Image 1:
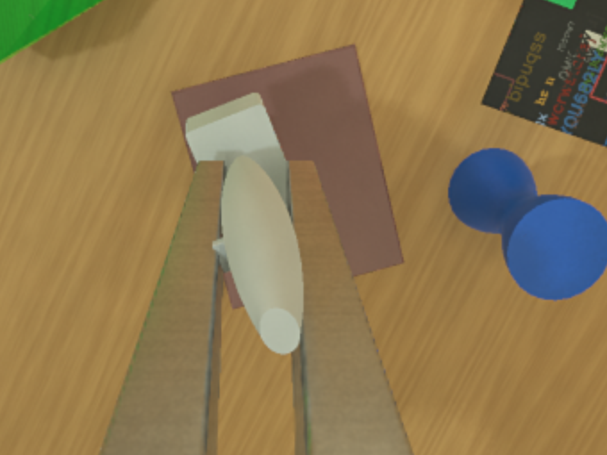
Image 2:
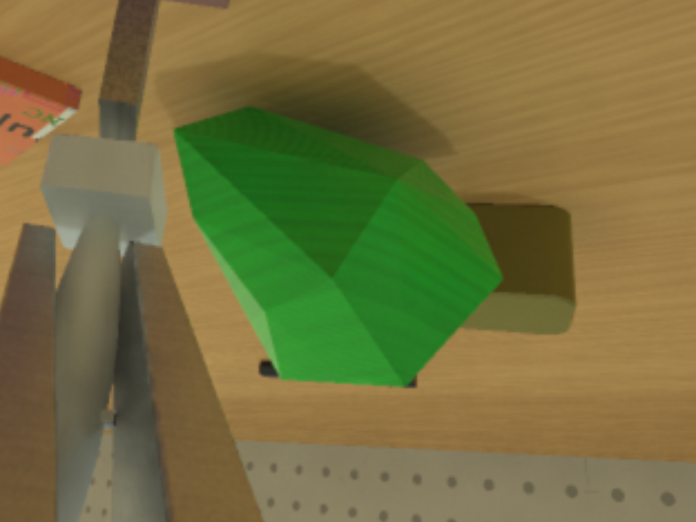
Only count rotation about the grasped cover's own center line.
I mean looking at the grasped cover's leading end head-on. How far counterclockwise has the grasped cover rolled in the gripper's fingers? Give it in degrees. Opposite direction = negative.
-20.7

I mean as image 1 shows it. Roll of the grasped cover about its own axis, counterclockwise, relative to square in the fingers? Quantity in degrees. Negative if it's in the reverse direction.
20.7

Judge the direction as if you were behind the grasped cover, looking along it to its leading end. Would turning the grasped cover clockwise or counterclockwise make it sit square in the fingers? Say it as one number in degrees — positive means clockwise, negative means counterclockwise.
20.7

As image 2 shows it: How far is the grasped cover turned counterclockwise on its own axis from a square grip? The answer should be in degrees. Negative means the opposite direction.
20.7
